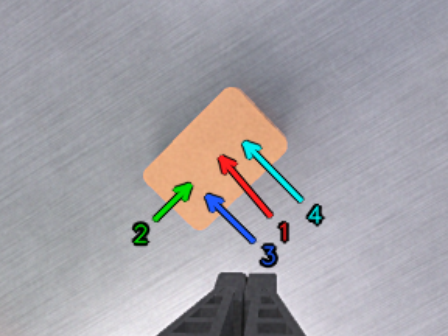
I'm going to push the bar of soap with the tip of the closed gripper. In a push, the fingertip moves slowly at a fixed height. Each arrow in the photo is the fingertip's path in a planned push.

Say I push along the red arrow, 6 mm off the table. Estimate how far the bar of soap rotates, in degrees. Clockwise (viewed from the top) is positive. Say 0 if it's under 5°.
0
